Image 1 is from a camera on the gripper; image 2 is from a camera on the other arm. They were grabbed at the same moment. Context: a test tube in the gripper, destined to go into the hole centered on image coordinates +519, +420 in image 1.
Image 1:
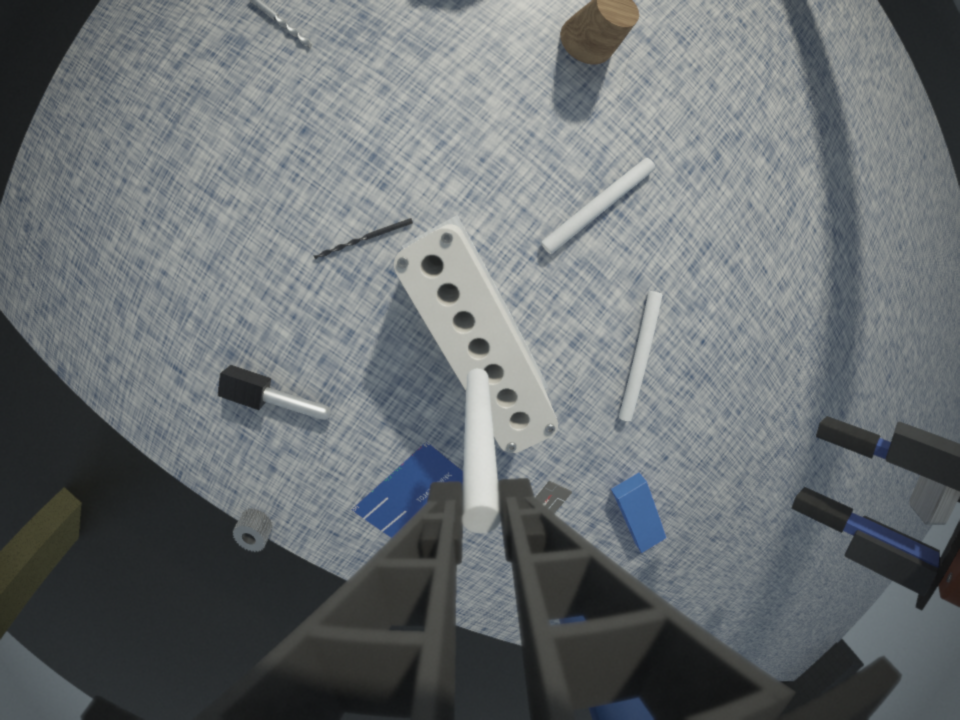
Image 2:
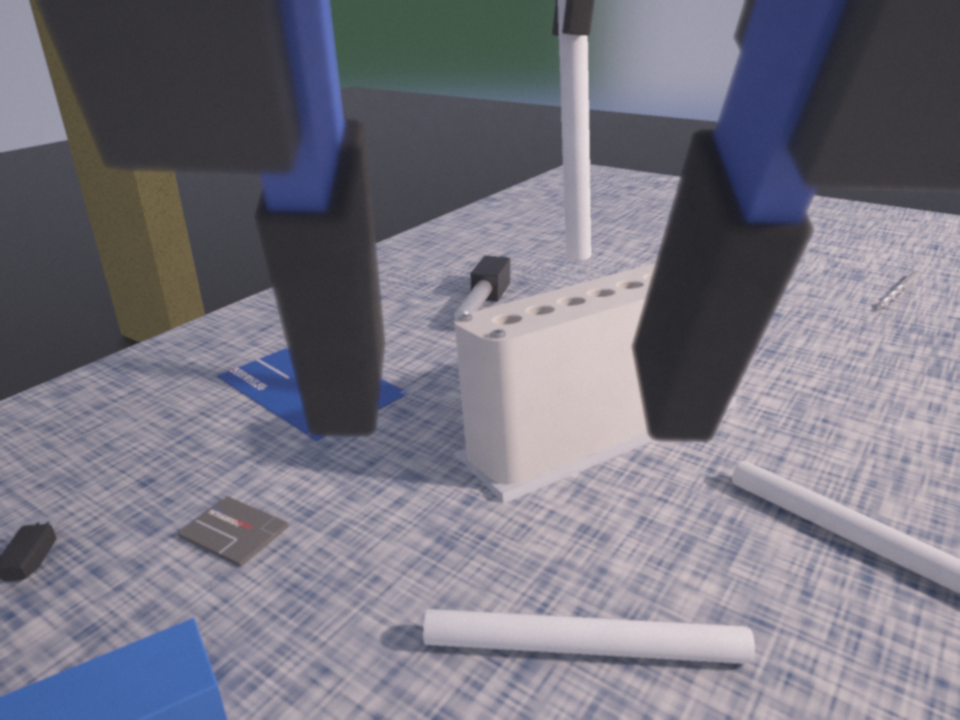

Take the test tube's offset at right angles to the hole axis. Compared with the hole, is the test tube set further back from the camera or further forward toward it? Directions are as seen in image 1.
Further forward
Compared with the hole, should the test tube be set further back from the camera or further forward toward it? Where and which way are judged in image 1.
Further back
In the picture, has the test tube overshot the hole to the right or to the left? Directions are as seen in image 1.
It has overshot to the left.
